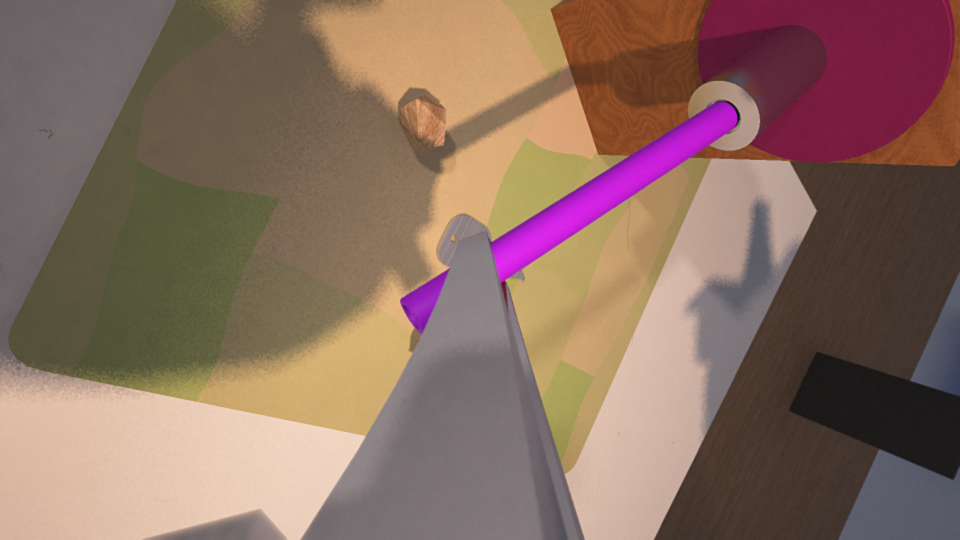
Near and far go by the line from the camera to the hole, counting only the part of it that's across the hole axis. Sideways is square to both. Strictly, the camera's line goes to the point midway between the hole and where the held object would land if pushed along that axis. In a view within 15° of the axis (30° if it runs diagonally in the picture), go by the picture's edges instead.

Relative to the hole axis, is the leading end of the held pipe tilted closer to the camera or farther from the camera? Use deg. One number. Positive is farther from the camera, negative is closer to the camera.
0
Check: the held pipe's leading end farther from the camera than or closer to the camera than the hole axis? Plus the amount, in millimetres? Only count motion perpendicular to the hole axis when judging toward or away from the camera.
Closer, 9 mm
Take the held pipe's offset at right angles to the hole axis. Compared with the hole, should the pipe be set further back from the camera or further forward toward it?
Further back
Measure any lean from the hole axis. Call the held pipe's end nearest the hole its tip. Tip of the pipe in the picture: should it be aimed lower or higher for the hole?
higher
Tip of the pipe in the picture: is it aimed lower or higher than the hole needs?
lower
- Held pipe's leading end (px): (722, 117)
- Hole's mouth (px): (722, 117)
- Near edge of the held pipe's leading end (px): (733, 107)
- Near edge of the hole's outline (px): (733, 107)
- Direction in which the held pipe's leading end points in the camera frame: [0.80, -0.51, 0.33]
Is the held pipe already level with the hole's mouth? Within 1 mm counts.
No
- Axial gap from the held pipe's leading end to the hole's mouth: 10 mm
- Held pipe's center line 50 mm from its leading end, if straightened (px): (621, 202)
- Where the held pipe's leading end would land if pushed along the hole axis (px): (740, 101)
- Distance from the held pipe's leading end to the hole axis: 9 mm
